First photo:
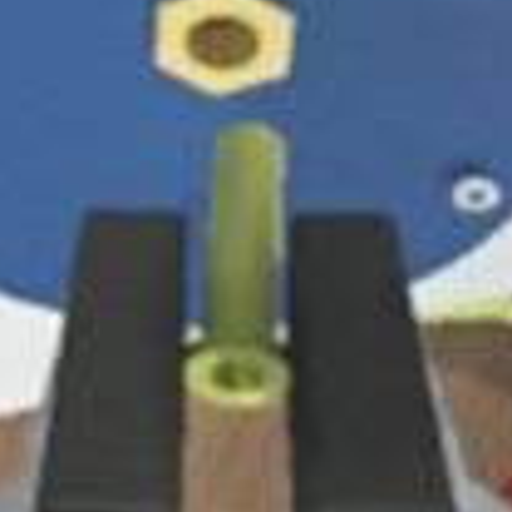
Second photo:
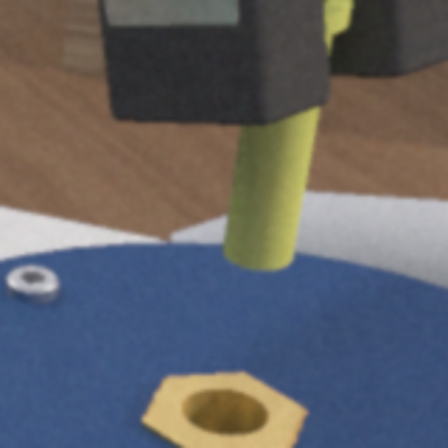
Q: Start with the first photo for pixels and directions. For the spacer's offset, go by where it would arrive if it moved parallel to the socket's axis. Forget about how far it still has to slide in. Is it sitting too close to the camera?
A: Yes
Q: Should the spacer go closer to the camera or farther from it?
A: Farther
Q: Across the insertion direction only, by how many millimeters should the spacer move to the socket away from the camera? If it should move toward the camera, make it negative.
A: +1.6 mm
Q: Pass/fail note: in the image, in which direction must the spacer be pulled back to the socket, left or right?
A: Left
